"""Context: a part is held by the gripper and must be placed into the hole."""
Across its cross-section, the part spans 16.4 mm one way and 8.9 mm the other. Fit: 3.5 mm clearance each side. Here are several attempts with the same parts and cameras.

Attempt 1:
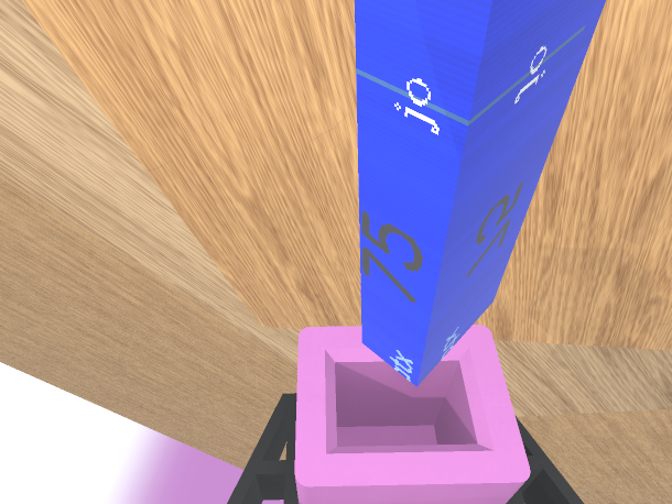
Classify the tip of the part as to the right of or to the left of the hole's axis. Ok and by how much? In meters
Right, 0.001 m
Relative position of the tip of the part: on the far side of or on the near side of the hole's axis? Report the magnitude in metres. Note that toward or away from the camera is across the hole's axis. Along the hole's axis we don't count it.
Near side, 0.002 m
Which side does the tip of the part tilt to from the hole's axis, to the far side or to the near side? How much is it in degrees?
Far side, 6°

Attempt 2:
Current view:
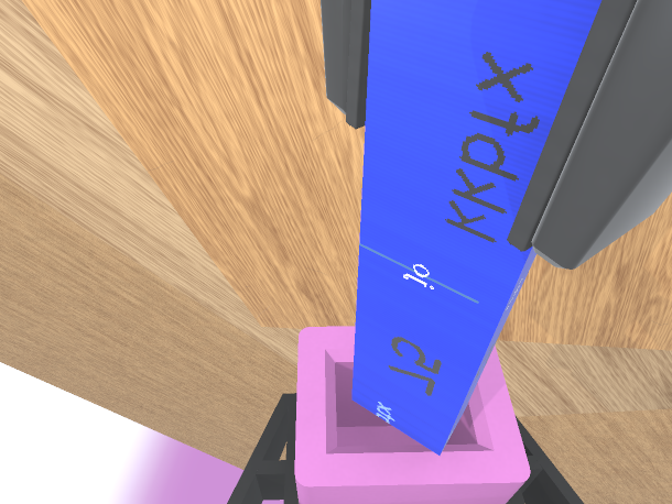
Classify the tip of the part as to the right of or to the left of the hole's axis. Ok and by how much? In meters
Right, 0.001 m
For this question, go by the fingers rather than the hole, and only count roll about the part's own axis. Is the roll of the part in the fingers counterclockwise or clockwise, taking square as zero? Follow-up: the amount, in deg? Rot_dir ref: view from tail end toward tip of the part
Counterclockwise, 19°
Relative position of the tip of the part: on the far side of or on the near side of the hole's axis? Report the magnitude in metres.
Near side, 0.003 m
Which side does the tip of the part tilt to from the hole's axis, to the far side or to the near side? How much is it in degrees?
Far side, 1°

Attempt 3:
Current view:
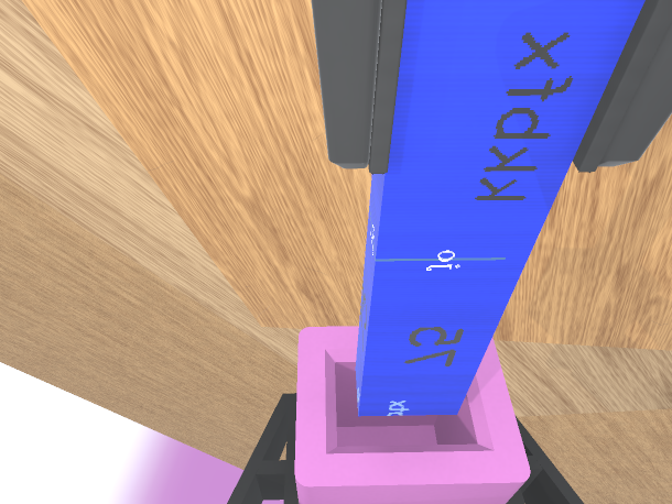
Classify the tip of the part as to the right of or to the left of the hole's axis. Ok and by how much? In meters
0.000 m
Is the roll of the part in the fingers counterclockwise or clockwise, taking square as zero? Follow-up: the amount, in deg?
0°
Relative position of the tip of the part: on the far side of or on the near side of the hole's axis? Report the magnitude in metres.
0.000 m
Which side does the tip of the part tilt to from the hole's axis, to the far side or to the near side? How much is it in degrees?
0°

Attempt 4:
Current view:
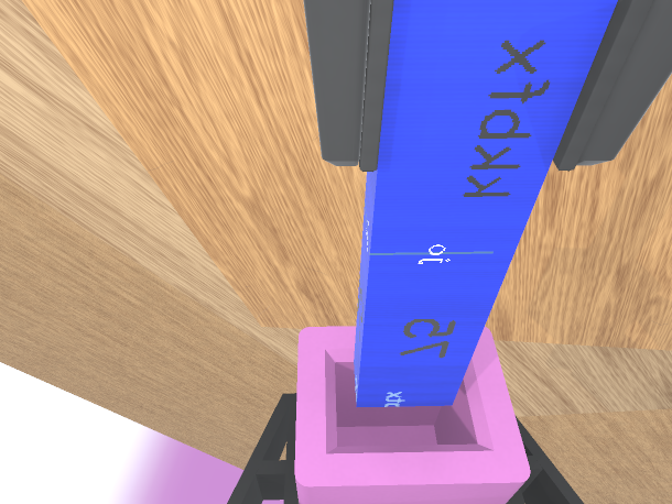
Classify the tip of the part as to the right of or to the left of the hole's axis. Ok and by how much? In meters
Left, 0.001 m
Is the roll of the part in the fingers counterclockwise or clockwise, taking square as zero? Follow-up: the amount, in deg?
0°
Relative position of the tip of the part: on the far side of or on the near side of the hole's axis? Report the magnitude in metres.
Far side, 0.002 m
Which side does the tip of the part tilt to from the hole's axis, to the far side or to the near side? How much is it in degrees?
0°

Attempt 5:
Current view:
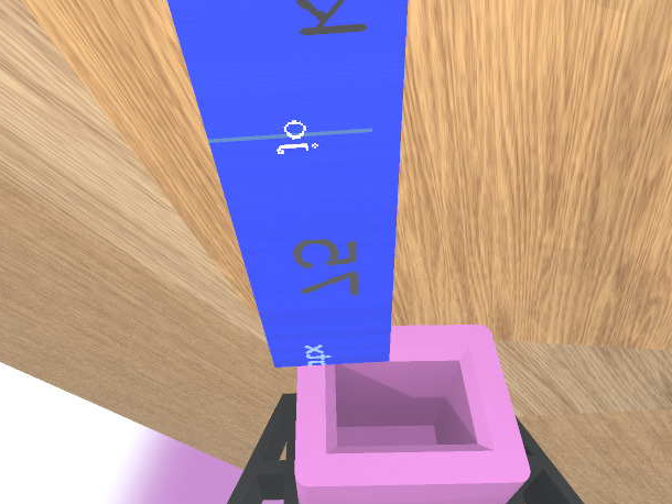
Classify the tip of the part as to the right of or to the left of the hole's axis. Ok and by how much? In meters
Left, 0.013 m
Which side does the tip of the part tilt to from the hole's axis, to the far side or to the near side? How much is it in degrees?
Far side, 1°

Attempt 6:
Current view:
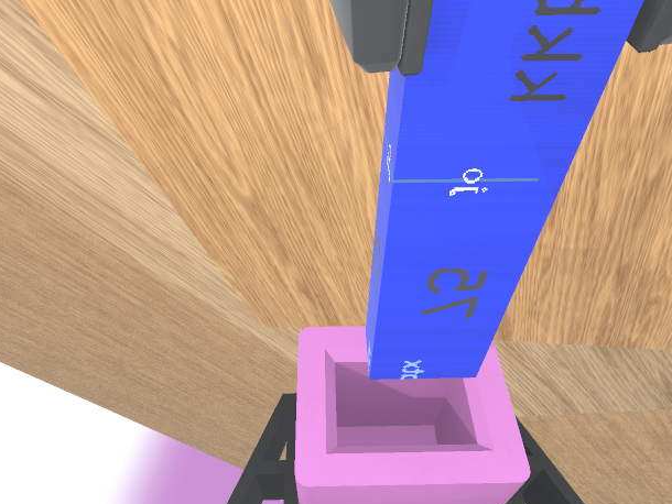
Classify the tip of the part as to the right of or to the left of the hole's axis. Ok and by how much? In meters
Right, 0.001 m
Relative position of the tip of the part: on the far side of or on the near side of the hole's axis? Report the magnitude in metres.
Far side, 0.002 m
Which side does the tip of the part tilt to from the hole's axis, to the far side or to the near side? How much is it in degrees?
0°

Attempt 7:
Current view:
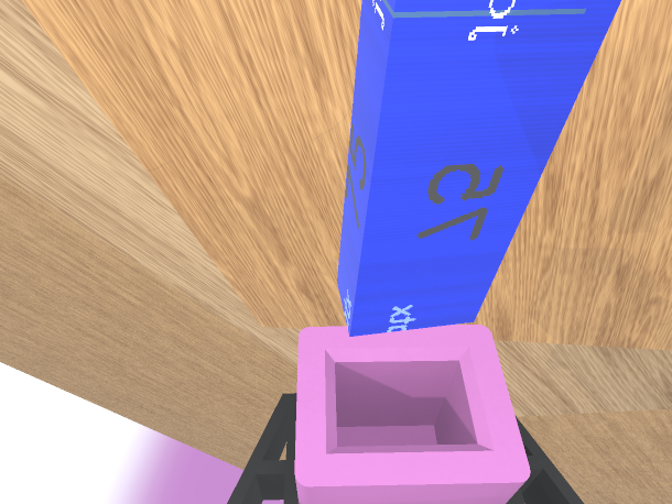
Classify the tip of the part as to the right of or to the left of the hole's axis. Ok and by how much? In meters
Left, 0.003 m
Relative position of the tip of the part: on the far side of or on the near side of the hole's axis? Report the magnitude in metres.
Near side, 0.001 m

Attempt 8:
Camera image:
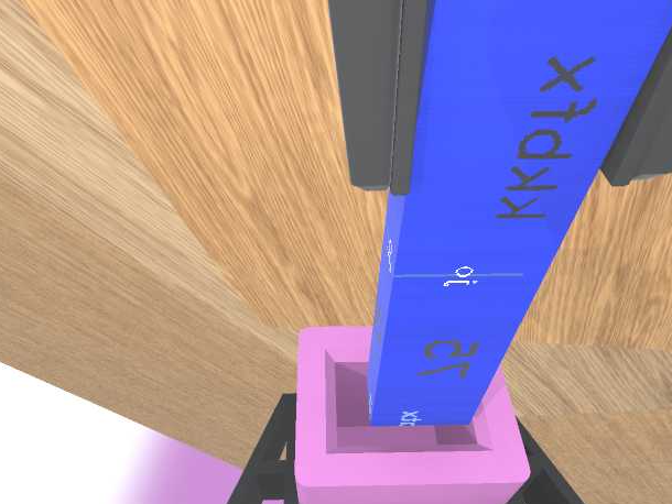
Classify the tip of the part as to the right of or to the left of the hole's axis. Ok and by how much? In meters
Right, 0.002 m
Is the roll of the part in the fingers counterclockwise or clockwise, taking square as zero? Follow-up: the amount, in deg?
0°
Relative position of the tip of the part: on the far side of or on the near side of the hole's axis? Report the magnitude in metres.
0.000 m
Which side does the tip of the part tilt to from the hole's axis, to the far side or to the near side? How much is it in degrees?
0°
